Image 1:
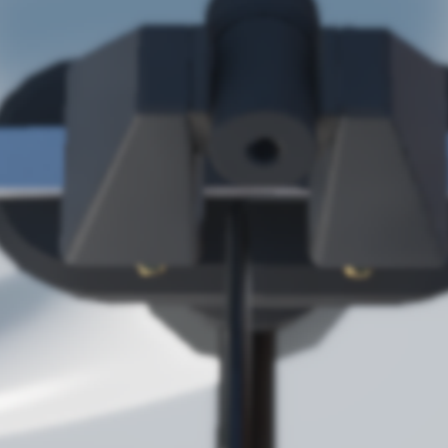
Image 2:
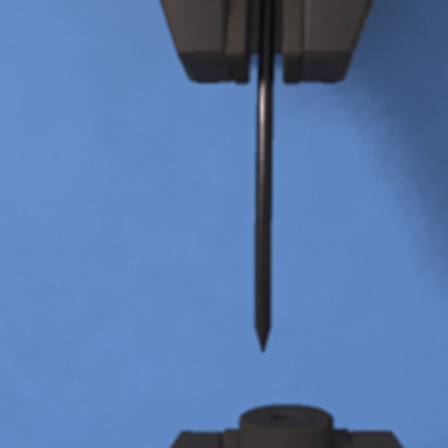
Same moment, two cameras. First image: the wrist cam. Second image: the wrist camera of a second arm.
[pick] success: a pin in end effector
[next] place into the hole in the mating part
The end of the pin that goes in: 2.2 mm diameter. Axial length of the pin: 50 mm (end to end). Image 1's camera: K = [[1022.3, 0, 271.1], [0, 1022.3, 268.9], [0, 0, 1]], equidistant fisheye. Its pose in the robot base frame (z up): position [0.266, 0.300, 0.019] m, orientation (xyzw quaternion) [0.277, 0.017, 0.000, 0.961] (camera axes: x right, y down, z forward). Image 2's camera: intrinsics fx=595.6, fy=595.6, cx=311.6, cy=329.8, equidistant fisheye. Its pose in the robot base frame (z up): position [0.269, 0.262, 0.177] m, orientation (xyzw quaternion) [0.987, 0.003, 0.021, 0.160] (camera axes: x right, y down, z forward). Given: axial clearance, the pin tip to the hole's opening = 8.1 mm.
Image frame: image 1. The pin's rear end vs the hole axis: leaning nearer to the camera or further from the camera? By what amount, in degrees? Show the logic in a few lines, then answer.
If it were straight, the pin would be seen about 44° from end-on
It's seen about 40° from end-on
Its rear end leans 44 - 40 = 4° nearer to the camera, so its tip points further from the camera
Answer: 4 degrees nearer

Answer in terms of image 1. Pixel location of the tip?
(237, 199)

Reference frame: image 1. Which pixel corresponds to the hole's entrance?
(264, 151)

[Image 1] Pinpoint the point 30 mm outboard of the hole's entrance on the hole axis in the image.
(267, 368)

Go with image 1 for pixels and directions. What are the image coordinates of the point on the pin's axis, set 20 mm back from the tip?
(236, 338)

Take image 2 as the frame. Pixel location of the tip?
(263, 352)

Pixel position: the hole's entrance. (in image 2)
(286, 415)

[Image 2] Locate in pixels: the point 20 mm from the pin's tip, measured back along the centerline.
(263, 194)

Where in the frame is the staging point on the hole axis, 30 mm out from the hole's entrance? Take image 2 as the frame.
(286, 177)

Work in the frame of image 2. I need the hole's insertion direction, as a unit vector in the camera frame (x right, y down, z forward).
[-0.01, 0.99, 0.14]

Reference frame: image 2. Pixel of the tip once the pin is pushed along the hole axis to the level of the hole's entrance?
(263, 414)

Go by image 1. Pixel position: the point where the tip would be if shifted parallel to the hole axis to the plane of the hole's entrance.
(238, 148)

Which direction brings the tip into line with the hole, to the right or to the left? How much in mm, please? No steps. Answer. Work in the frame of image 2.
2.9 mm right

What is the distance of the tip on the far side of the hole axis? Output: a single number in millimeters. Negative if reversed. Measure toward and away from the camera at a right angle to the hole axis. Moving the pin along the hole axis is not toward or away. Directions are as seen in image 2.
0.5
